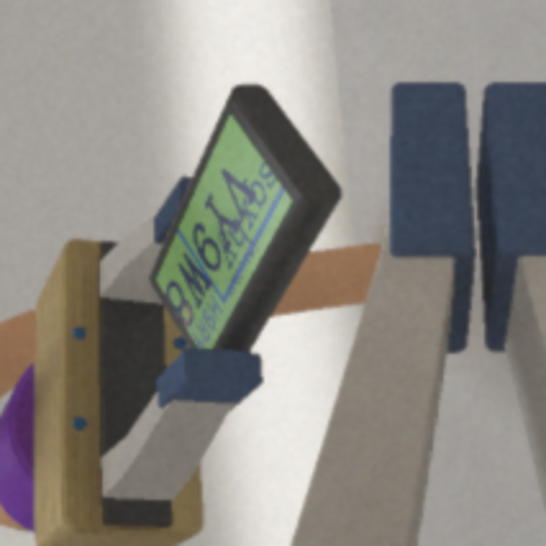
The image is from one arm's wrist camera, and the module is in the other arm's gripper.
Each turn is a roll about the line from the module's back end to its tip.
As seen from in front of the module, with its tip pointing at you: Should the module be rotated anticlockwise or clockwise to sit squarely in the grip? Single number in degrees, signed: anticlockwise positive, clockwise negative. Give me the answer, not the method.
-25
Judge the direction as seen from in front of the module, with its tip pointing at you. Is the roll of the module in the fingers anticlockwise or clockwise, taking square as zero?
Anticlockwise
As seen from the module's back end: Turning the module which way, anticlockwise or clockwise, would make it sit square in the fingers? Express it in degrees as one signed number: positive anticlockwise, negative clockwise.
25
